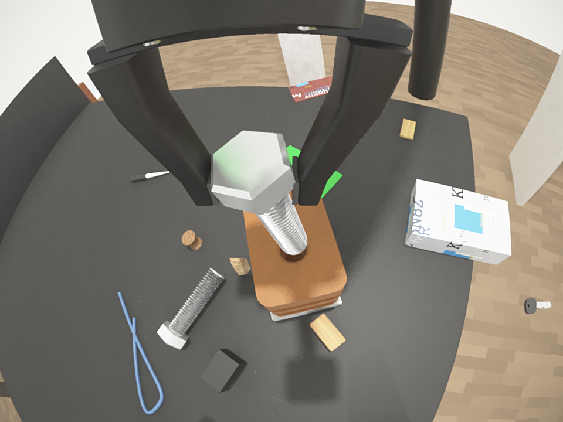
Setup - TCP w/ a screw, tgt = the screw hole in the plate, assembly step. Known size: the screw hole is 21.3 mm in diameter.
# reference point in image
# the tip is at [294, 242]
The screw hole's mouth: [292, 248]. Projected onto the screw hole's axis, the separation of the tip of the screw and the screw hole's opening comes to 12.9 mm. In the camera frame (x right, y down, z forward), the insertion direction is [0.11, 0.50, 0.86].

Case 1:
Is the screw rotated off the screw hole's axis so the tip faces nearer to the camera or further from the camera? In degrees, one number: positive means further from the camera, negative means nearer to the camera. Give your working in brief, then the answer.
If it were straight, the screw would be seen about 24° from end-on
It's seen about 22° from end-on
Its back end leans 24 - 22 = 2° nearer to the camera, so its tip points further from the camera
Answer: 2

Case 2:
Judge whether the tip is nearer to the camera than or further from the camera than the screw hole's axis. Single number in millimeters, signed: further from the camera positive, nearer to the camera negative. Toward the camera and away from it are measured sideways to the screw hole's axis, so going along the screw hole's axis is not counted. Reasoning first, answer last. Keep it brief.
Tip at [294, 242], screw hole at [292, 248]
Gap along the axis ≈ 12.9 mm
Pushed straight in, it lands at [295, 248]
Its miss has a component of 0.8 px nearer to the camera
Scale that way ≈ 1.21 px/mm
Offset = 0.8 / 1.21 = 0.7 mm
Answer: -0.7

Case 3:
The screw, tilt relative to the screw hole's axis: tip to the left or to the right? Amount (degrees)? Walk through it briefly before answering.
Tip at [294, 242]
50 mm back along its center line: [276, 211]
If it were straight, that would be at [287, 205]
The difference has a component of 12.0 px to the left
At about 1.86 px/mm, that's 12.0 / 1.86 = 6.5 mm
Its back end leans asin(6.5 / 50) = 7° that way, so its tip points to the right
Answer: Right, 7 deg

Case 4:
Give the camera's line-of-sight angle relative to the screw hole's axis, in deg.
22 deg

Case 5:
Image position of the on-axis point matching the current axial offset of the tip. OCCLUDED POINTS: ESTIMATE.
[291, 241]
